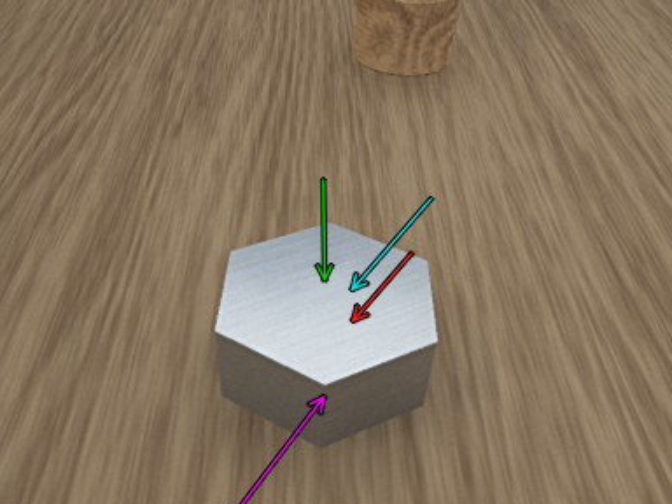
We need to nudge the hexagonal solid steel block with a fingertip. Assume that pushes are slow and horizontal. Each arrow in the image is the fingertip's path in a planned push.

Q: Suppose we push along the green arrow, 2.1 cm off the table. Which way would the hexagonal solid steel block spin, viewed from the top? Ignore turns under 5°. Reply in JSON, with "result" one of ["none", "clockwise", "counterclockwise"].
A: {"result": "none"}
